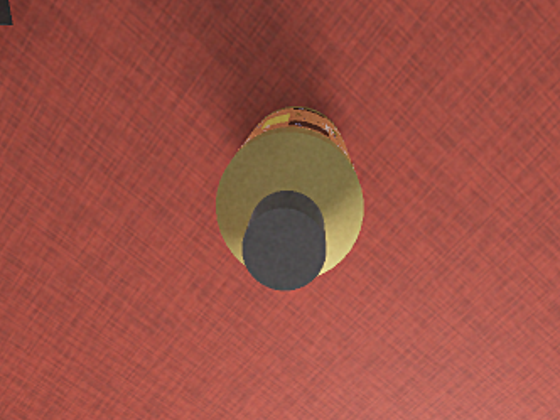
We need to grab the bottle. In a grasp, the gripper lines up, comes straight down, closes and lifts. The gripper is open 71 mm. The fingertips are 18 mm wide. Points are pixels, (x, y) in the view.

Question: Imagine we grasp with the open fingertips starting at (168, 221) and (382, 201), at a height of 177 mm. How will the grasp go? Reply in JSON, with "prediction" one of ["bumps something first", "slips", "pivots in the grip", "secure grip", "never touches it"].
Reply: {"prediction": "secure grip"}
